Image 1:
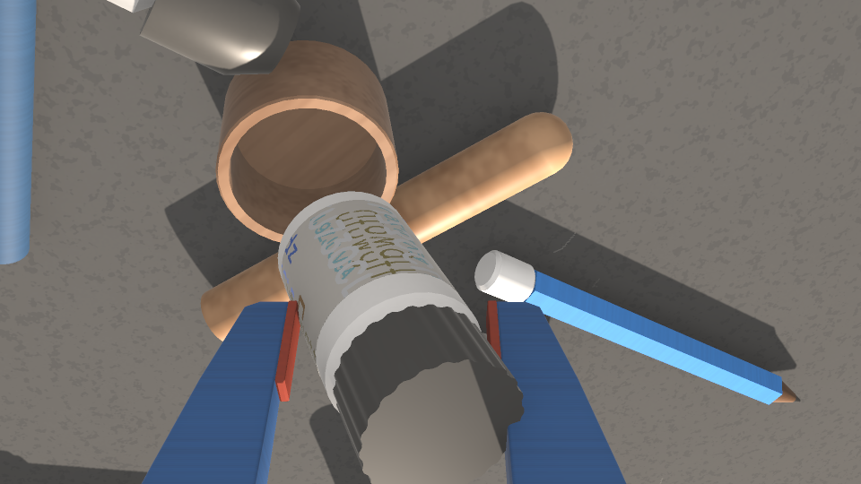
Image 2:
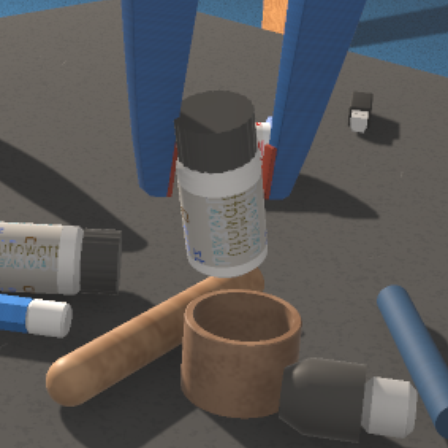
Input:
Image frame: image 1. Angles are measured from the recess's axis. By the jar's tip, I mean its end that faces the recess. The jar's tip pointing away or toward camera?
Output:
away
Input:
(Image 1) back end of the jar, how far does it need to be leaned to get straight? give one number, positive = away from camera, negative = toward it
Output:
+10°
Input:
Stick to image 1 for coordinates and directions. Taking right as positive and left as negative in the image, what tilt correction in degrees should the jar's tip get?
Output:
13°
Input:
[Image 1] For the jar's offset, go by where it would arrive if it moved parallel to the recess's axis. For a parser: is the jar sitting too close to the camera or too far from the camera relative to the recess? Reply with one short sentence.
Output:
It is too far from the camera.
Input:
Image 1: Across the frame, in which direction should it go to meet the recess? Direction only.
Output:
left
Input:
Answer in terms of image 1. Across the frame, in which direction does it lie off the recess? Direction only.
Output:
right
